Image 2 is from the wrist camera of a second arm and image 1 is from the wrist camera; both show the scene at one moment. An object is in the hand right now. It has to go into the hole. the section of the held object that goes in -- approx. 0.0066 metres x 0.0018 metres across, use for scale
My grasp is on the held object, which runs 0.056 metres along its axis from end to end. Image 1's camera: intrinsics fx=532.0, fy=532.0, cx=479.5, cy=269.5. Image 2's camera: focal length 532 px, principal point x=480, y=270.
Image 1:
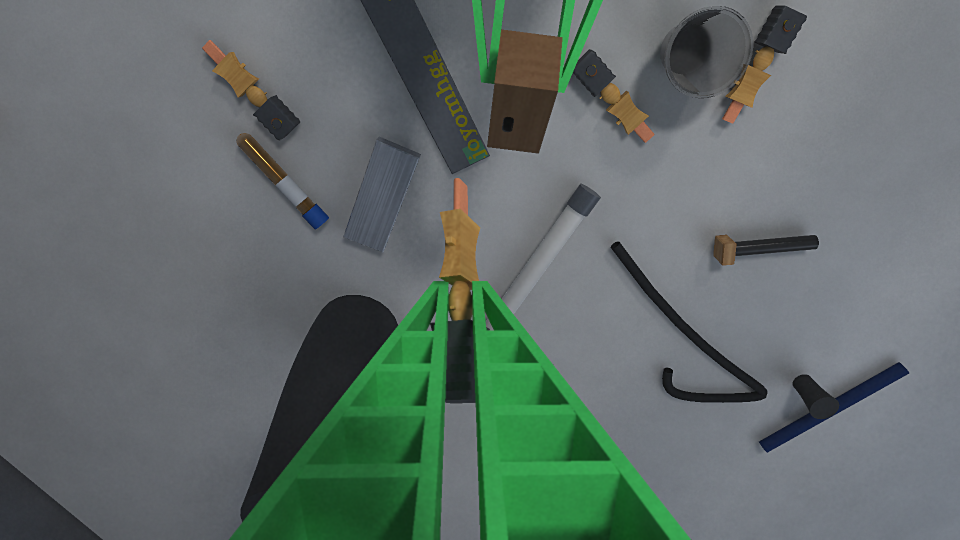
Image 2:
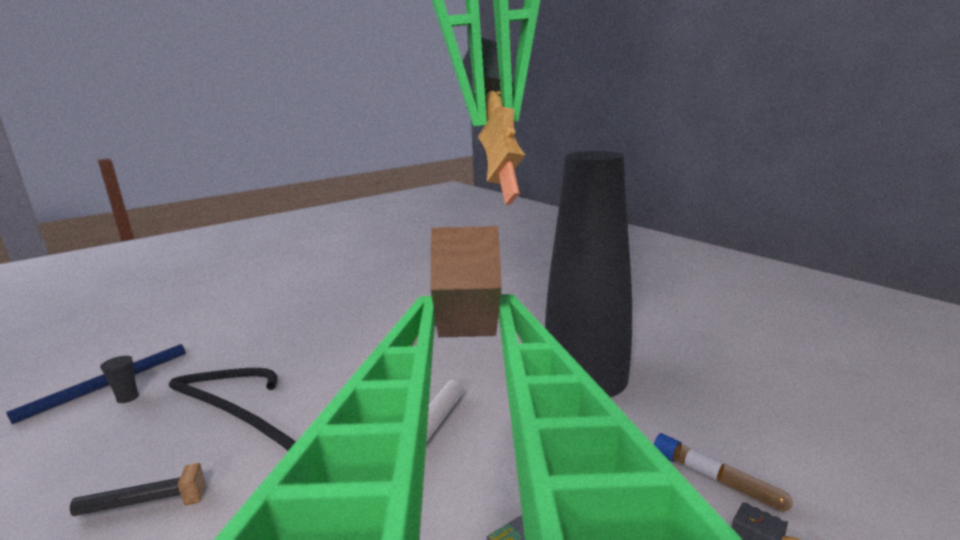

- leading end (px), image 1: x=460, y=183
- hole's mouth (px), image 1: x=507, y=124
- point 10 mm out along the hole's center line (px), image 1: x=504, y=156
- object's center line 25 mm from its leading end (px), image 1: x=460, y=273
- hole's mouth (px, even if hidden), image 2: x=476, y=261
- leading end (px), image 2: x=512, y=199
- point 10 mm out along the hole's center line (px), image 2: x=475, y=228
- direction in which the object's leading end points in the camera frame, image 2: [0.16, 0.89, -0.44]
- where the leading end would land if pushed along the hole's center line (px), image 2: x=516, y=260
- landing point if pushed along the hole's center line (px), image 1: x=469, y=119
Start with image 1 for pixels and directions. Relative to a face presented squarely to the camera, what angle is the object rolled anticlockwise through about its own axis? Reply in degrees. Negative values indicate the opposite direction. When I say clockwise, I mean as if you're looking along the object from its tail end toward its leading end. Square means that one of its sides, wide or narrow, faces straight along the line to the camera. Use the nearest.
23
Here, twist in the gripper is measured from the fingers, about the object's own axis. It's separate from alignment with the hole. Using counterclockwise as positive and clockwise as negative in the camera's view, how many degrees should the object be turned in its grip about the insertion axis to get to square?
-23°
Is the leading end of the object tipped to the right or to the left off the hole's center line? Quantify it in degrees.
7 degrees left
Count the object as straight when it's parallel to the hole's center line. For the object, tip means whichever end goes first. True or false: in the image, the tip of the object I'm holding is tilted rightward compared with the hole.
False
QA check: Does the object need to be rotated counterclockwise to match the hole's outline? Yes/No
No
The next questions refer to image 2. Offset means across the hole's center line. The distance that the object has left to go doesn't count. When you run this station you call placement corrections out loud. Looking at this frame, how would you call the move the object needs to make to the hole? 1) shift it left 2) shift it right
1
